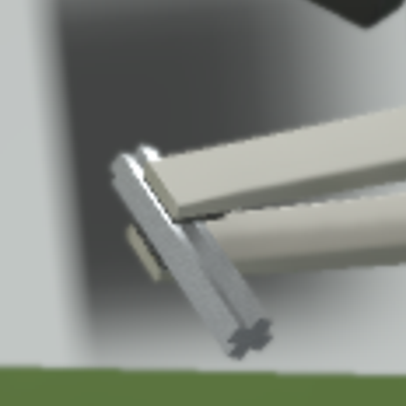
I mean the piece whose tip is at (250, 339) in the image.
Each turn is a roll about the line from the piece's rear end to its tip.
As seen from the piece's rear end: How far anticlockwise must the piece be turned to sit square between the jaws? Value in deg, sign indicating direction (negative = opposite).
-28

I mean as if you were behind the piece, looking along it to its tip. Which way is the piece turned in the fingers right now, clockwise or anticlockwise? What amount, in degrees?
28° anticlockwise
